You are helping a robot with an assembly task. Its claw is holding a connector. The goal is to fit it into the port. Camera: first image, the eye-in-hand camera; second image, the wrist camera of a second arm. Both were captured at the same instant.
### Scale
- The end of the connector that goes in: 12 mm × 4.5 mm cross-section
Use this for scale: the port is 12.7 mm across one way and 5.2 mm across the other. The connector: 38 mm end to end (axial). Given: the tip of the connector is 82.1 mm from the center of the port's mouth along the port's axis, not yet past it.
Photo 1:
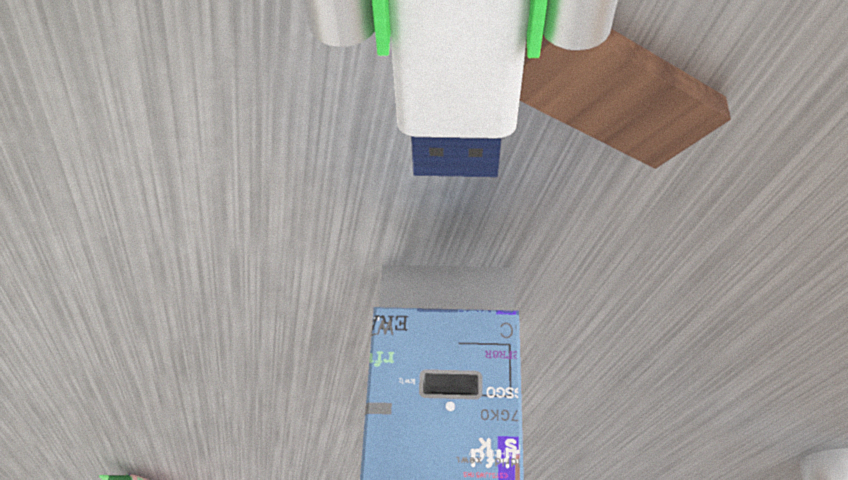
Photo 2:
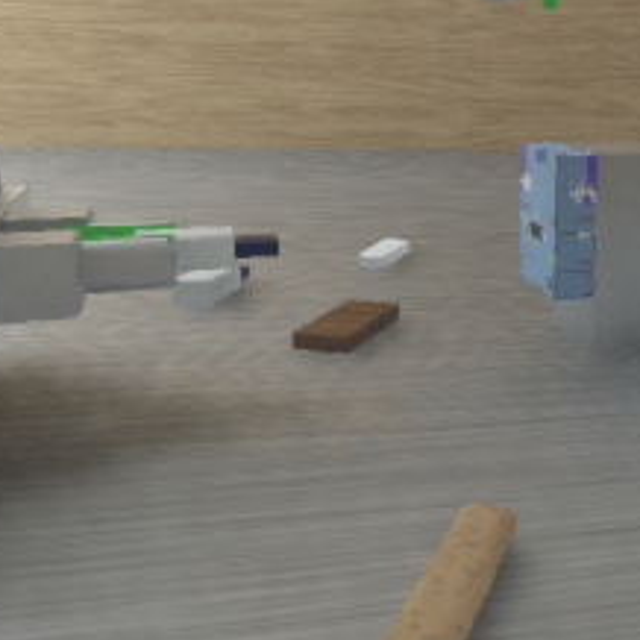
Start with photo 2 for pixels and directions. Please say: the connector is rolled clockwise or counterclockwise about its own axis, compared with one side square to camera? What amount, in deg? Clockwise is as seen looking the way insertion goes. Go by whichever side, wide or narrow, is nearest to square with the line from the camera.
Unclear from this view: probably between 39 deg clockwise and 4 deg clockwise. A closer look or another angle would help.
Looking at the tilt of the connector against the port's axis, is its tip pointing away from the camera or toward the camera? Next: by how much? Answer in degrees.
0 deg
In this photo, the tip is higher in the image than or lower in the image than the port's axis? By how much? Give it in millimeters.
0 mm
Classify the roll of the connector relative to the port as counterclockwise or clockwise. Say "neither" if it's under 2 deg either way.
neither
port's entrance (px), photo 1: x=450, y=384
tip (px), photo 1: x=455, y=164
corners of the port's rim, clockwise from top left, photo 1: x=423, y=373, x=478, y=374, x=478, y=395, x=422, y=394
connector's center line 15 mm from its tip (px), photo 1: x=457, y=92
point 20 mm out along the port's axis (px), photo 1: x=451, y=348
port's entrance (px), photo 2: x=535, y=230
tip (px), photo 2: x=277, y=244
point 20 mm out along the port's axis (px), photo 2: x=478, y=233
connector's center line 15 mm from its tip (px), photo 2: x=222, y=247
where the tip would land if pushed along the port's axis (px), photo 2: x=535, y=231
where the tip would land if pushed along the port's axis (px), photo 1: x=450, y=383
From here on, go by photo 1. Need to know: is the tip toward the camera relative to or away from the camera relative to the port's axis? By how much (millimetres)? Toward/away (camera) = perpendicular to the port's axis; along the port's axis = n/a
0 mm
